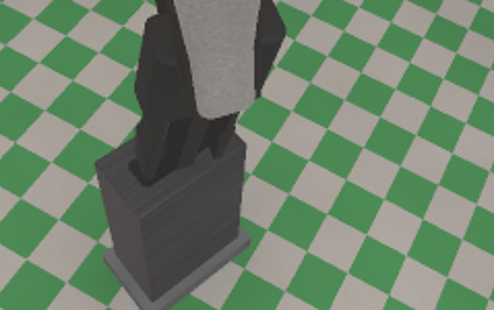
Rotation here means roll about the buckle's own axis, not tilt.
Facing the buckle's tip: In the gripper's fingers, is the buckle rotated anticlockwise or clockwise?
clockwise
